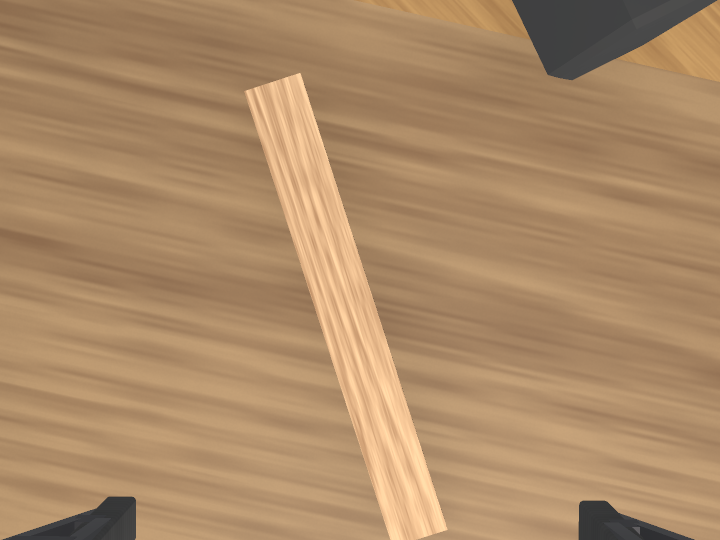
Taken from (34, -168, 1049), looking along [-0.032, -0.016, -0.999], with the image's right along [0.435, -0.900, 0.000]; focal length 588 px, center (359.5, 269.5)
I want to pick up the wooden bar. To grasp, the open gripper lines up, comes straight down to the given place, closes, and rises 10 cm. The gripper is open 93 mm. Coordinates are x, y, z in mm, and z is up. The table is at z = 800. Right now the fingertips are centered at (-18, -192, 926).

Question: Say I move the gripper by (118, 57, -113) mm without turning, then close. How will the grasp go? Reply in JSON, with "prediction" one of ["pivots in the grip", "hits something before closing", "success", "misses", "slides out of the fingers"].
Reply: {"prediction": "misses"}

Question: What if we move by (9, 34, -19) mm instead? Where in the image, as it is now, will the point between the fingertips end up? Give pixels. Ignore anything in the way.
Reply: (246, 391)

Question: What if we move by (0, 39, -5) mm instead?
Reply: (197, 433)

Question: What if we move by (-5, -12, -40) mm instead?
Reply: (387, 485)
